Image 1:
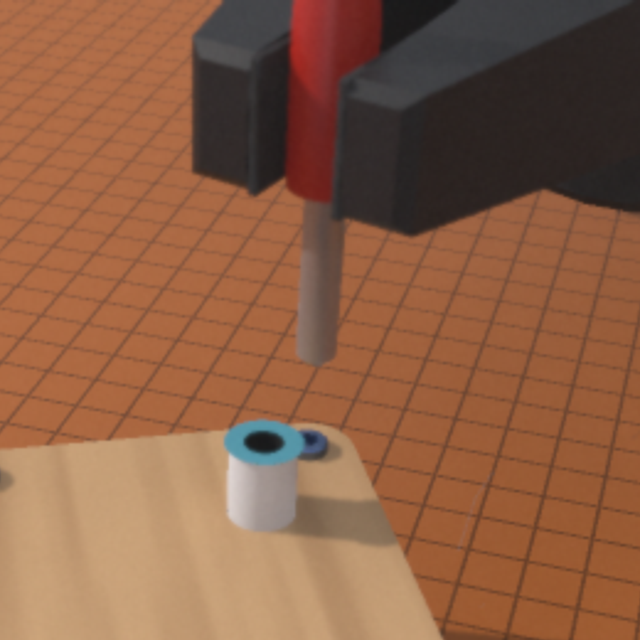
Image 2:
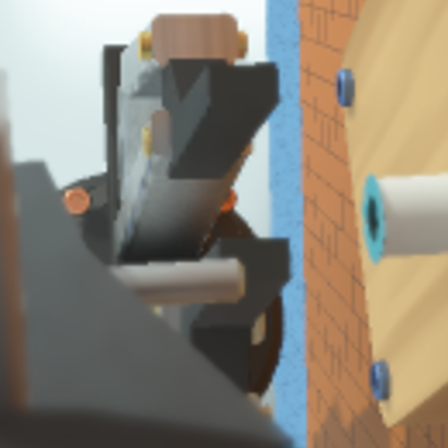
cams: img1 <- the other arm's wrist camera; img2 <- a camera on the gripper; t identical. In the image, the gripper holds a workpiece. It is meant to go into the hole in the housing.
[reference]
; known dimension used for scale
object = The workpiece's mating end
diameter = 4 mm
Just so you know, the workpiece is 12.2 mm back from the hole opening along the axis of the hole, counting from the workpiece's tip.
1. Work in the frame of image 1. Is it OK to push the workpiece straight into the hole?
Not yet. Move the workpiece 5 mm to the left and 3 mm further from the camera. Then push it straight in.
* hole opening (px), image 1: (264, 442)
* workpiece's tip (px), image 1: (315, 358)
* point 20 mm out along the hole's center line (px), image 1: (270, 269)
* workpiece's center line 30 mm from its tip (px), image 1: (334, 53)
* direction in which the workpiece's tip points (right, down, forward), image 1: [-0.04, 0.77, 0.63]
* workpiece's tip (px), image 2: (242, 279)
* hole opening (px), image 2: (373, 218)
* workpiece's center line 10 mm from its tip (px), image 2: (137, 286)
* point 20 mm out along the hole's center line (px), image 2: (159, 232)
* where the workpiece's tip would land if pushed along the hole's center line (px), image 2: (369, 271)
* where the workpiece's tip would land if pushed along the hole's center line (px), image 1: (309, 460)
